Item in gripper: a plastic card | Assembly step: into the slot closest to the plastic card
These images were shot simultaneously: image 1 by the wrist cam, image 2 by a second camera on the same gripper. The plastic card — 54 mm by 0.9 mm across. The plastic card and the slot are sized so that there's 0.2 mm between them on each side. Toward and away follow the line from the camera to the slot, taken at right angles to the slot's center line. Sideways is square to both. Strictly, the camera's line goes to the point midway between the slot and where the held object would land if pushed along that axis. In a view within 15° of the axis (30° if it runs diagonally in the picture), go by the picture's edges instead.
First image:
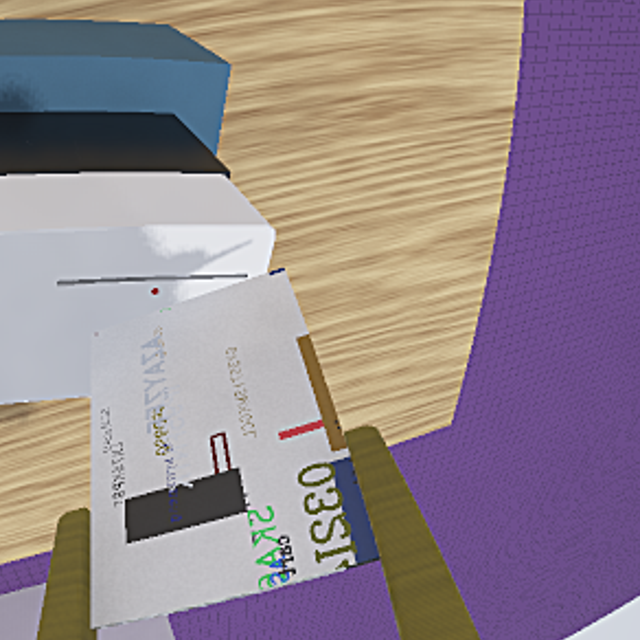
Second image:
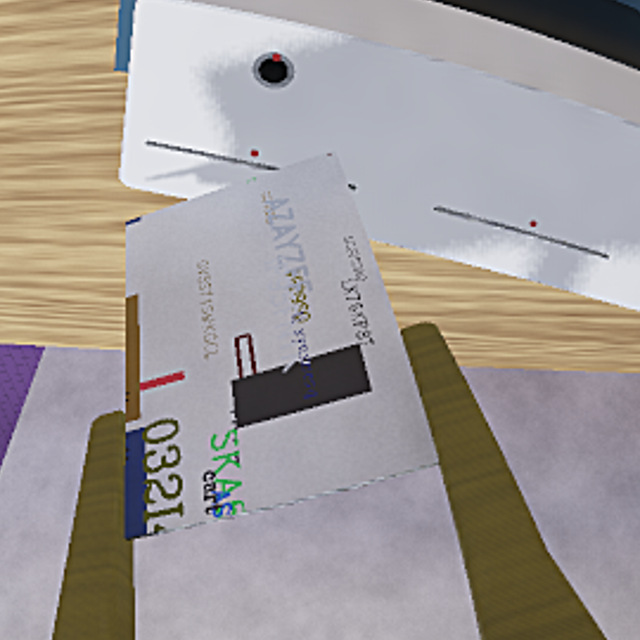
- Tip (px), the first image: (186, 301)
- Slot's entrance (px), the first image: (156, 279)
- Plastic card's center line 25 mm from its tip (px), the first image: (197, 365)
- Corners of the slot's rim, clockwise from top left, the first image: (61, 281), (245, 274), (244, 278), (61, 285)
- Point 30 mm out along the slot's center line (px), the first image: (193, 345)
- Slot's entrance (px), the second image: (251, 164)
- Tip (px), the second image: (228, 186)
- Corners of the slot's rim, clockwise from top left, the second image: (150, 141), (352, 185), (351, 189), (149, 146)
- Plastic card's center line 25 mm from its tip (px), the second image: (240, 255)
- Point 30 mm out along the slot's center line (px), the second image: (239, 243)
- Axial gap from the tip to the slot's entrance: 11.0 mm
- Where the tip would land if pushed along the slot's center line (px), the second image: (233, 160)
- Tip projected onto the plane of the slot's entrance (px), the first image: (173, 279)

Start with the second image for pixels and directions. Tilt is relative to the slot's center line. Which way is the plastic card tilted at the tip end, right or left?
Left

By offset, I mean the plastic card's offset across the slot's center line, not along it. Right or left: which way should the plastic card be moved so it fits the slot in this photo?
right

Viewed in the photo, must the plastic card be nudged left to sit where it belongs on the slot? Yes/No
No

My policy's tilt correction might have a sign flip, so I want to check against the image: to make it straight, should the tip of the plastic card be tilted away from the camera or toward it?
The tip should be tilted toward the camera.

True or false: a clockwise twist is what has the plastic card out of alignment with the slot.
False

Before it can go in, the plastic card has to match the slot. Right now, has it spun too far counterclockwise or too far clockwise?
counterclockwise
